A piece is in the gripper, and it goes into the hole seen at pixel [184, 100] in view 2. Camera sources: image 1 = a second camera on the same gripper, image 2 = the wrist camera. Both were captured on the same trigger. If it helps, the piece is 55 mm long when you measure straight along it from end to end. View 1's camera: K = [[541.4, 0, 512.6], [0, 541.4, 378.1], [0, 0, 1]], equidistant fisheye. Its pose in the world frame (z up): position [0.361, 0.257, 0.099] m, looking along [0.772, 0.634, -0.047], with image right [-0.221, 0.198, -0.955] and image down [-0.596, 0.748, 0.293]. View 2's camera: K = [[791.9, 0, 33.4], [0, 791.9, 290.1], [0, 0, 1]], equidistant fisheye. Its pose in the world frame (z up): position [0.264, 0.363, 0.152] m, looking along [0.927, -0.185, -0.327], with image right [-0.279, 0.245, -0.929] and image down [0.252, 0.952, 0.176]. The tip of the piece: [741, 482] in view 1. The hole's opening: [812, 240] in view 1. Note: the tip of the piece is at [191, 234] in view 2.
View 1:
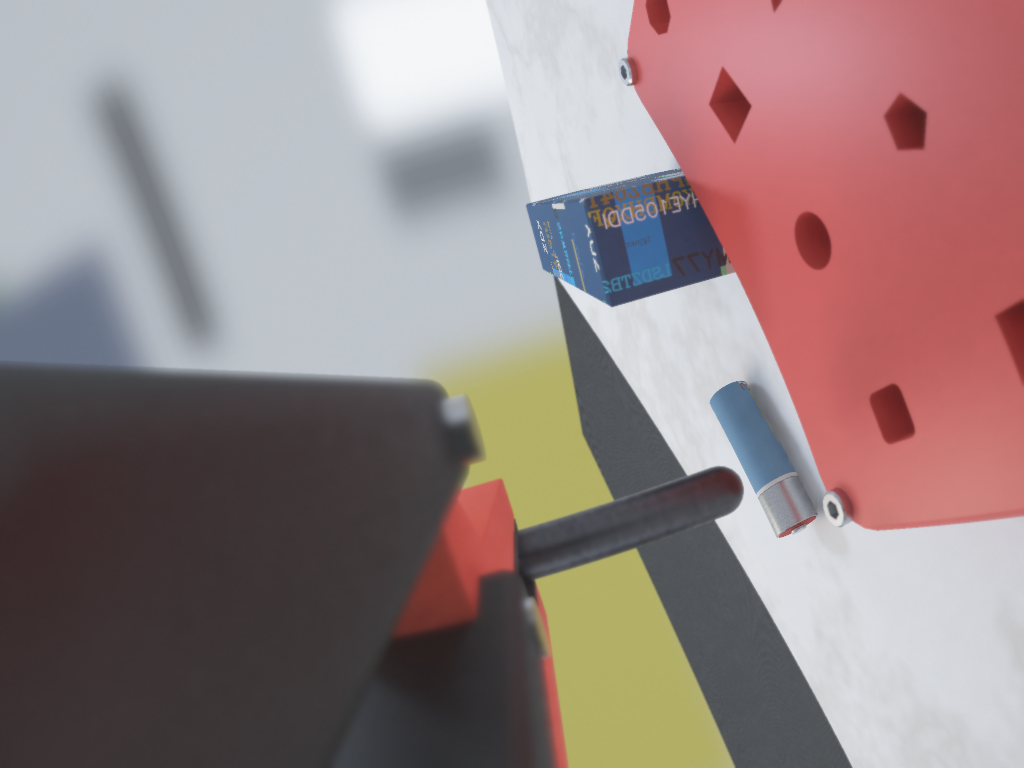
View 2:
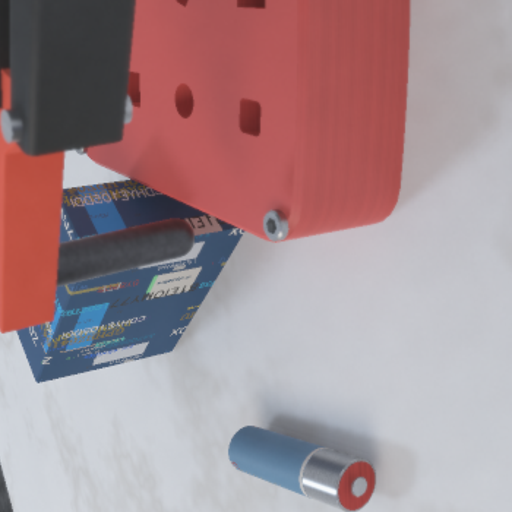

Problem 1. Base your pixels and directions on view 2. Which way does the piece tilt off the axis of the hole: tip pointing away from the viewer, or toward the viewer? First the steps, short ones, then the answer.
If it were straight, the piece would be seen about 59° from end-on
It's seen about 61° from end-on
Its back end leans 61 - 59 = 2° away from the viewer, so its tip points toward the viewer
So: Toward
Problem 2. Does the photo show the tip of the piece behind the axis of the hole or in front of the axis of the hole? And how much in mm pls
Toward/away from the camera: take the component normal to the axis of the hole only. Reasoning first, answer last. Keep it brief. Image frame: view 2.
View 2: tip at [191, 234], hole at [184, 100]
View 1: tip at [741, 482], hole at [812, 240]
Let g be the gap along the axis, d the offset away from view 2's camera, and s the offset downward in view 2
s ≈ 30.4 mm
In view 2 it looks 0.7 mm out along the axis: 0.85 g + 0.52 d - 0.05 s = 0.7
In view 1 it looks 34.8 mm across the axis (down is positive): -0.8 d + 0.6 s = 34.8
Solving: g = 15.3 mm, d = -20.7 mm
So: In front, 20.7 mm
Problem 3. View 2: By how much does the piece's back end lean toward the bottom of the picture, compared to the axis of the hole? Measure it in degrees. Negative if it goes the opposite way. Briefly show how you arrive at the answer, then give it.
Tip at [191, 234]
20 mm back along its center line: [107, 253]
If it were straight, that would be at [108, 248]
The difference has a component of 4.9 px toward the bottom of the picture
At about 4.91 px/mm, that's 4.9 / 4.91 = 1.0 mm
Its back end leans asin(1.0 / 20) = 3° that way, so its tip points toward the top of the picture
So: 3
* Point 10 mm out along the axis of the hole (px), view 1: [757, 255]
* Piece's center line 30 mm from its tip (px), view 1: [567, 542]
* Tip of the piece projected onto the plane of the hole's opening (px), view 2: [249, 224]
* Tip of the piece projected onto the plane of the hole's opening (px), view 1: [814, 451]
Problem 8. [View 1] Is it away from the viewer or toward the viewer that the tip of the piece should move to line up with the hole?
Toward
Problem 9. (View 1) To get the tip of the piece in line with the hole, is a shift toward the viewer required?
Yes
